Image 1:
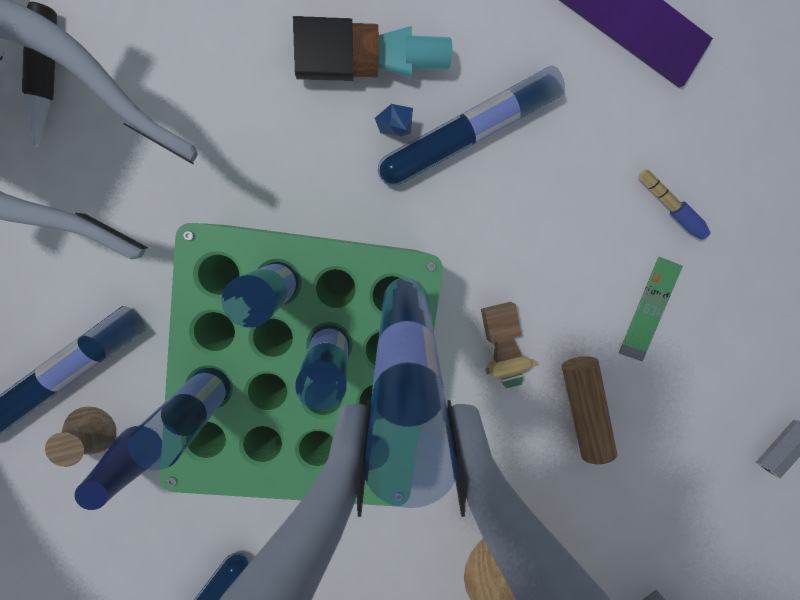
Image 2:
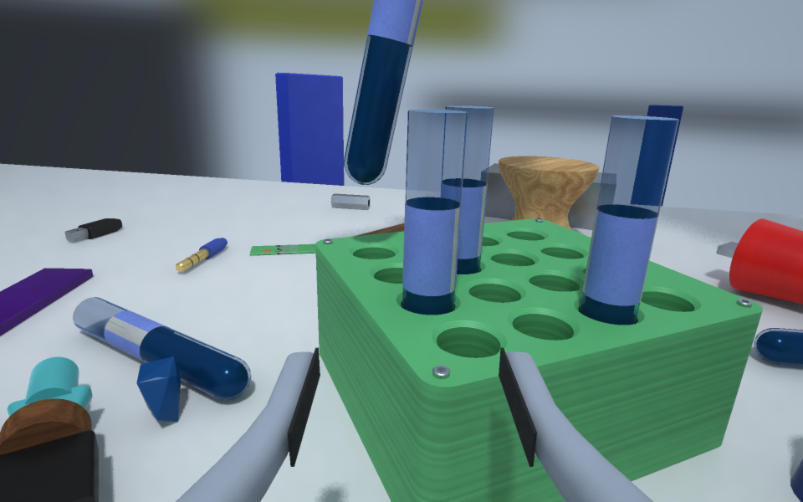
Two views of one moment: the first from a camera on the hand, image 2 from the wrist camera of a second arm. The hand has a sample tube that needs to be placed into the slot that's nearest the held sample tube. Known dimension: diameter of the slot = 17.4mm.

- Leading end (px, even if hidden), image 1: [405, 293]
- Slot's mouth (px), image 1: [392, 295]
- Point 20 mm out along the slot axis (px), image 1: [396, 302]
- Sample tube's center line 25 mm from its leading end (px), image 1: [405, 315]
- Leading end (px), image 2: [361, 183]
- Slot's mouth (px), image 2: [374, 250]
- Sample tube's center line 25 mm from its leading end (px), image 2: [374, 119]
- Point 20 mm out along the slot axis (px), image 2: [374, 202]
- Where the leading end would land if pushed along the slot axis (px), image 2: [361, 250]
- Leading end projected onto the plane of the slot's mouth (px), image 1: [398, 285]

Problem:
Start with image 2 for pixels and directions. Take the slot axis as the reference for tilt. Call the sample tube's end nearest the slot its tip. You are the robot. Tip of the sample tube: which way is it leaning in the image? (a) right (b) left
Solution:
b

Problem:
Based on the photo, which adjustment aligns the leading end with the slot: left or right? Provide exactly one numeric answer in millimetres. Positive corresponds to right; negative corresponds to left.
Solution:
5.3
